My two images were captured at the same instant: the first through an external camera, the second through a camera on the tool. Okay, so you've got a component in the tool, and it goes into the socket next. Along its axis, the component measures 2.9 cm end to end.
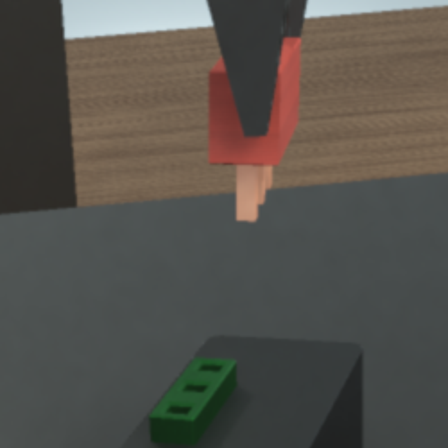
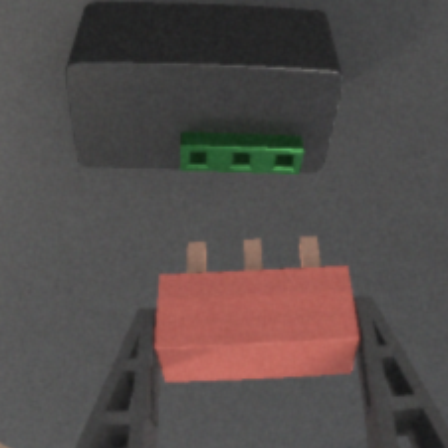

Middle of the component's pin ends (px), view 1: [254, 201]
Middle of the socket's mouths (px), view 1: [194, 386]
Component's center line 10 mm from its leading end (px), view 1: [255, 152]
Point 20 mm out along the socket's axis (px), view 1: [189, 296]
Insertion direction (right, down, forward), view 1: [0.07, 0.92, 0.39]
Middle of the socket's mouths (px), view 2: [241, 161]
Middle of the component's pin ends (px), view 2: [252, 244]
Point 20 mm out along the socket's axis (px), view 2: [244, 216]
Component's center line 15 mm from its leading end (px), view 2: [255, 301]
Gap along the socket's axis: 40.4 mm
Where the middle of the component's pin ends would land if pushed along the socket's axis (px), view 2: [245, 121]
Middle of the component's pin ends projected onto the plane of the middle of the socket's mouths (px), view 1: [259, 390]
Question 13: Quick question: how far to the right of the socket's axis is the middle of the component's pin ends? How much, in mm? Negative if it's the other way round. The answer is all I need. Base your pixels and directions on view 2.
+1.6
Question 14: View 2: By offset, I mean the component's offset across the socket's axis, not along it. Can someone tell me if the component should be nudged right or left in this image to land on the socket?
It should be nudged left.
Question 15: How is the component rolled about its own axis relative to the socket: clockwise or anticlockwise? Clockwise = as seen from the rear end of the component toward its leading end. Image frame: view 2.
Anticlockwise
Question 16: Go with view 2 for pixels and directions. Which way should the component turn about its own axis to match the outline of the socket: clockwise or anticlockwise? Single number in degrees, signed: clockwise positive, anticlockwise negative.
+7
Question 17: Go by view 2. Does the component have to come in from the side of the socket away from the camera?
No
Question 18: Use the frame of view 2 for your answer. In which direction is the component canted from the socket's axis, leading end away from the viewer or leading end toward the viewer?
Away
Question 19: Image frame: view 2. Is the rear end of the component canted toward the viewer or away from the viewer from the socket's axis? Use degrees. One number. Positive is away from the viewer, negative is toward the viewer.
-3
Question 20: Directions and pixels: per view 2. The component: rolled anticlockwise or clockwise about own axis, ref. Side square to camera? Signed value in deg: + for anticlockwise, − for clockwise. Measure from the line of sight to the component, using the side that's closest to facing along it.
0
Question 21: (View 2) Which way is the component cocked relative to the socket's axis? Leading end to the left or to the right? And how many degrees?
1 degree right
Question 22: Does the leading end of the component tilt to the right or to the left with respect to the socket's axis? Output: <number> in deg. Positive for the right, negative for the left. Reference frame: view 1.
-3
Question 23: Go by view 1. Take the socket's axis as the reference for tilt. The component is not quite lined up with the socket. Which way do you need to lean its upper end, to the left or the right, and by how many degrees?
To the left, 3°
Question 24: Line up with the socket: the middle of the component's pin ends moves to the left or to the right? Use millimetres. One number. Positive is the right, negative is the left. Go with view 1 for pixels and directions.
-13.7
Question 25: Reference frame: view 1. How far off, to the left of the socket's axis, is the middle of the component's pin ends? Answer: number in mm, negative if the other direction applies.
-13.7
